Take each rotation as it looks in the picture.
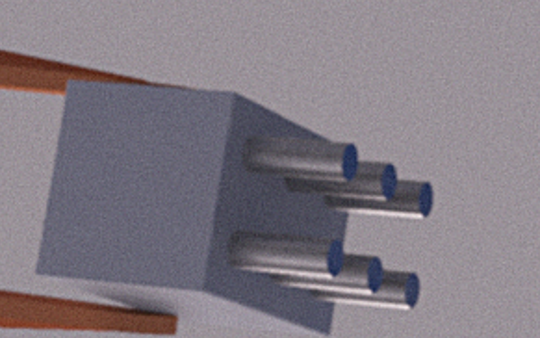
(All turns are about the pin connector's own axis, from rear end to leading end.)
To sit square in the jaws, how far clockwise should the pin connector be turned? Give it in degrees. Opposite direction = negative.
-8
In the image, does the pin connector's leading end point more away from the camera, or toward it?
Toward
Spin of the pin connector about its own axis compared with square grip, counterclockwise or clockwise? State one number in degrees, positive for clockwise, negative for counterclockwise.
+8
